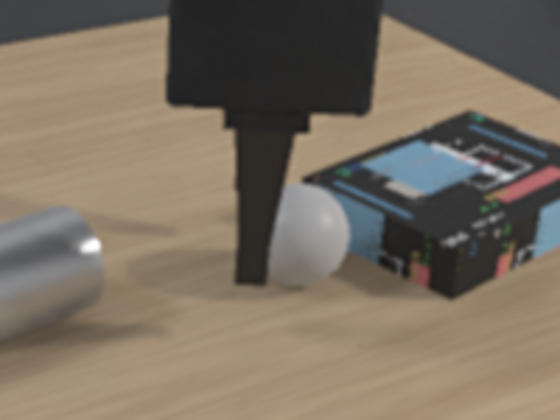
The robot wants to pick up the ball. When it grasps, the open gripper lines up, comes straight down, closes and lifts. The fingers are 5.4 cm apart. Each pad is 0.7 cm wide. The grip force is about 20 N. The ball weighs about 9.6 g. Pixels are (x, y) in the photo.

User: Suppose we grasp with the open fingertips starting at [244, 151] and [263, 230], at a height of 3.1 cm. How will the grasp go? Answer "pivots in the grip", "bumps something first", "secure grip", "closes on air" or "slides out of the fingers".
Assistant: closes on air
